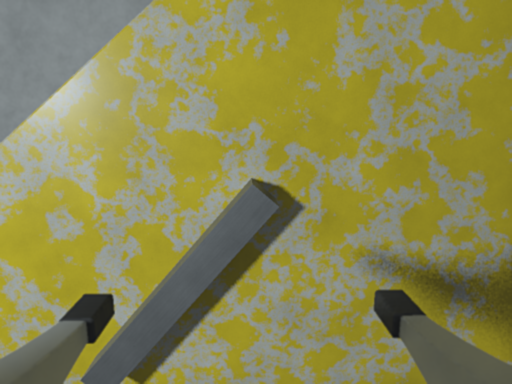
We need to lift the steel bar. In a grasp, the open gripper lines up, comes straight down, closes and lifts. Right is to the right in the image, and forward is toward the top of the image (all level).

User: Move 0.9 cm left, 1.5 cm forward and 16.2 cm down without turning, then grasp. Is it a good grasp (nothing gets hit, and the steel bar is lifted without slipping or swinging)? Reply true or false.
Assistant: false

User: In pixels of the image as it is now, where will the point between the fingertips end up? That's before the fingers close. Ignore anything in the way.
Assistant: [233, 184]
